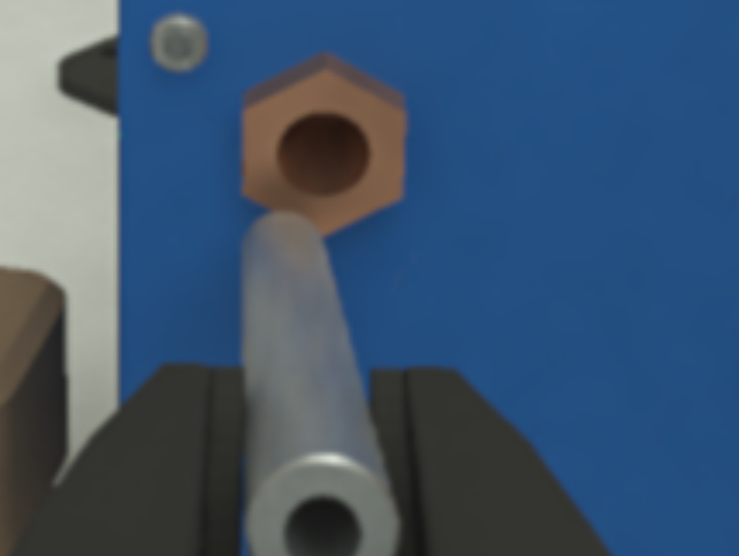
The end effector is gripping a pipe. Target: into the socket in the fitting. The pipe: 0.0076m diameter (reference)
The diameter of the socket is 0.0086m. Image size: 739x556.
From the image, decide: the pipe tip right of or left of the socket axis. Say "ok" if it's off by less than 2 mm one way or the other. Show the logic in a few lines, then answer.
Tip at (282, 254), socket at (323, 154)
Gap along the axis ≈ 4.7 mm
Pushed straight in, it lands at (282, 228)
Its miss has a component of 43.4 px left
Scale that way ≈ 10.98 px/mm
Offset = 43.4 / 10.98 = 4.0 mm
=> Left
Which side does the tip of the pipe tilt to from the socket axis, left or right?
Left
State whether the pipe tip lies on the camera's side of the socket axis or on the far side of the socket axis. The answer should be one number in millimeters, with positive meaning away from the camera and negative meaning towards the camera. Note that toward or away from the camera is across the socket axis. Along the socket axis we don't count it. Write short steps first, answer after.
Tip at (282, 254), socket at (323, 154)
Gap along the axis ≈ 4.7 mm
Pushed straight in, it lands at (282, 228)
Its miss has a component of 73.1 px away from the camera
Scale that way ≈ 9.88 px/mm
Offset = 73.1 / 9.88 = 7.4 mm
=> 7.4
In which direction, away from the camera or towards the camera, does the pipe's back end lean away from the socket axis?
Towards
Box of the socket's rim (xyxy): [276, 111, 370, 196]
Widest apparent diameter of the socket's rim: 94 px
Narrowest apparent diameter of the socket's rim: 84 px
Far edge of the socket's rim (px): (324, 196)
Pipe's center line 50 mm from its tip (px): (298, 365)
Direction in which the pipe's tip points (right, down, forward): [-0.01, 0.05, 1.00]
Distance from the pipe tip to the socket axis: 8.4 mm
